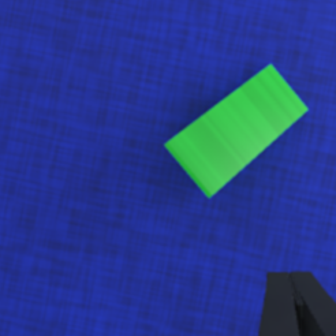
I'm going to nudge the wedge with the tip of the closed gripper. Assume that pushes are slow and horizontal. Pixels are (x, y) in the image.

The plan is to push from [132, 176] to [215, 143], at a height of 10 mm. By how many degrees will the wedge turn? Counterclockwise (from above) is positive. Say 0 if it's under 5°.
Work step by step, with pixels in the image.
In the image, it goes mostly right.
The center of mass is at [227, 138].
The push's line passes through the center of mass.
Pushing right, through the center of mass, slides it with almost no turn.
Answer: 0
